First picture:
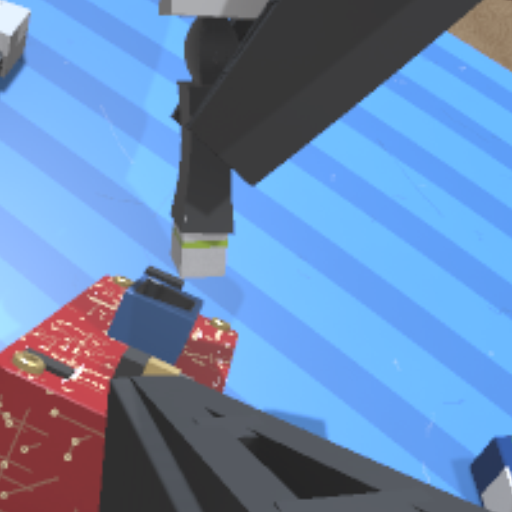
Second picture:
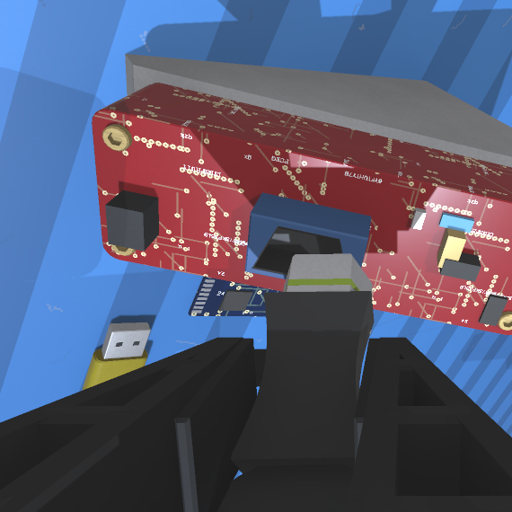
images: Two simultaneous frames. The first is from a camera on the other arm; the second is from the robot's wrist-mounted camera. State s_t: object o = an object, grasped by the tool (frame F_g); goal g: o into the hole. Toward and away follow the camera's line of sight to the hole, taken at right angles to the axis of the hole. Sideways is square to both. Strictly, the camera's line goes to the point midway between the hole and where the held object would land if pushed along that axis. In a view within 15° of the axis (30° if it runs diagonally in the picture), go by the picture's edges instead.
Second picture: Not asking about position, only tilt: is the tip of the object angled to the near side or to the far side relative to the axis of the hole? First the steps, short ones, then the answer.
If it were straight, the object would be seen about 35° from end-on
It's seen about 53° from end-on
Its back end leans 53 - 35 = 18° to the far side, so its tip points to the near side
Answer: near side
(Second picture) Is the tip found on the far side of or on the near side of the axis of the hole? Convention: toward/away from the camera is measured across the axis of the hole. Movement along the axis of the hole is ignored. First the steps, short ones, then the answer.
The second picture: tip at [325, 268], hole at [305, 256]
The first picture: tip at [197, 268], hole at [167, 295]
Let g be the gap along the axis, d the offset away from the second picture's camera, and s the offset to the right in the second picture
s ≈ 4.8 mm
In the second picture it looks 1.1 mm out along the axis: 0.57 g + 0.82 d - 0.03 s = 1.1
In the first picture it looks 7.3 mm out along the axis: 0.98 g + 0.02 d - 0.18 s = 7.3
Solving: g = 8.4 mm, d = -4.3 mm
Answer: near side
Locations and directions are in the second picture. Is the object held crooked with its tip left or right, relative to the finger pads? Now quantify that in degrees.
1 degree left
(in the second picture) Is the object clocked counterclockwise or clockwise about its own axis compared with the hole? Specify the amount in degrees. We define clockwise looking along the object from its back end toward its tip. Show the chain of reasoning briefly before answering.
Across its tip, its midline runs from [284, 268] to [367, 267]
Matched to the hole, that would run from [283, 262] to [366, 273]
So it's rolled about 14° counterclockwise
Answer: 14 degrees counterclockwise
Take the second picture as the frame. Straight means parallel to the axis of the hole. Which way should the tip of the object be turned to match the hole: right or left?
Right
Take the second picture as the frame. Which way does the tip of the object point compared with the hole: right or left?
Left
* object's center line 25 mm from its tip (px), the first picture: [205, 146]
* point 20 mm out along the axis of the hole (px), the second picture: [285, 315]
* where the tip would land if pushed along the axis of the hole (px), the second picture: [331, 246]
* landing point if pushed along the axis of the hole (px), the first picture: [181, 306]
